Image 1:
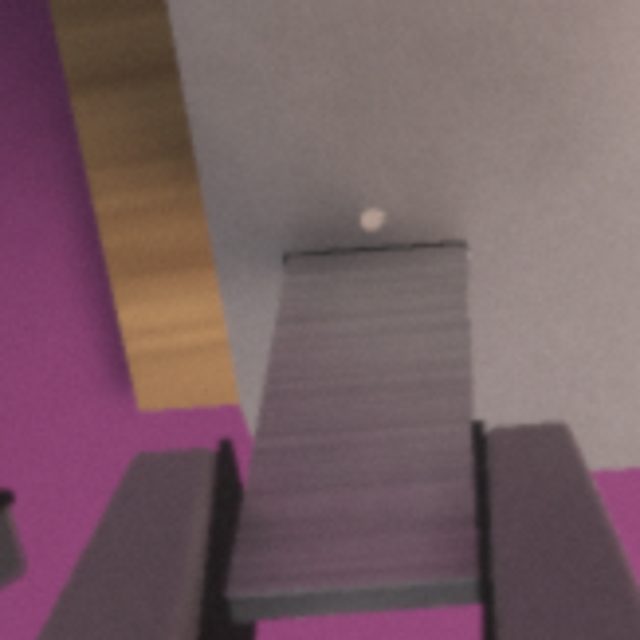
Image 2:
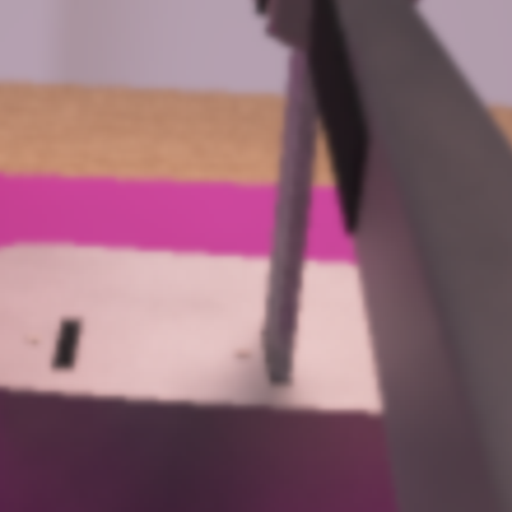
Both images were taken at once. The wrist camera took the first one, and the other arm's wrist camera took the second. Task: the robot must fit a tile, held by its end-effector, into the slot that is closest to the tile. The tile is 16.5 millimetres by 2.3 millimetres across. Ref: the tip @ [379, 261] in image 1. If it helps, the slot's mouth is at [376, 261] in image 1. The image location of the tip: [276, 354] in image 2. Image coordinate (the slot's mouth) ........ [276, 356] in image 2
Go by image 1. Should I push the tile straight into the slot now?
Yes. It's lined up and straight, so slide it straight in.
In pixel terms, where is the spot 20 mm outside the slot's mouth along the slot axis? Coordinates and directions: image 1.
[369, 361]
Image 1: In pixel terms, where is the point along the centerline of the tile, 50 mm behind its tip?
[356, 568]
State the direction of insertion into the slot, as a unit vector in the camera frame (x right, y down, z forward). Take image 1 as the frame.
[-0.06, -0.58, 0.81]
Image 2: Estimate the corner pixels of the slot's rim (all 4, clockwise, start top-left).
[260, 331], [281, 332], [293, 385], [270, 383]
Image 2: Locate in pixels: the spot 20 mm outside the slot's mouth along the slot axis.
[292, 204]
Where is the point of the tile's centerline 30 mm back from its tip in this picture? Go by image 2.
[300, 121]
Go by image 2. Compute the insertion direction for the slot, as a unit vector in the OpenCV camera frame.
[-0.07, 0.97, 0.21]
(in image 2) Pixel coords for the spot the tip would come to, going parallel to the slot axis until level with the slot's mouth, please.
[276, 356]
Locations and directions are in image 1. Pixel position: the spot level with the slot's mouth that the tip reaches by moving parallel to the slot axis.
[379, 260]
